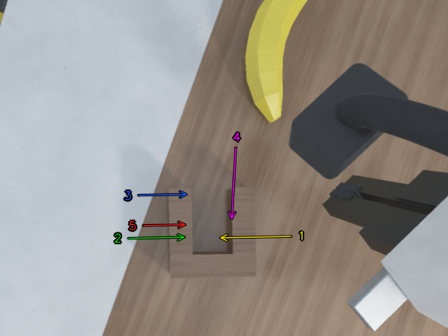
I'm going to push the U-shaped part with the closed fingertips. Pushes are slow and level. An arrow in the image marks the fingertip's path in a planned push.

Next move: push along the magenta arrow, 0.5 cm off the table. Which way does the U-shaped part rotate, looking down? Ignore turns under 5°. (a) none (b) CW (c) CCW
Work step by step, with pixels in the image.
The push goes from (235, 147) to (231, 218).
In the image, it goes mostly down.
The center of mass is at (211, 238).
The push's line passes right of the center of mass.
Pushing down, right of the center of mass, turns it clockwise.
Answer: b
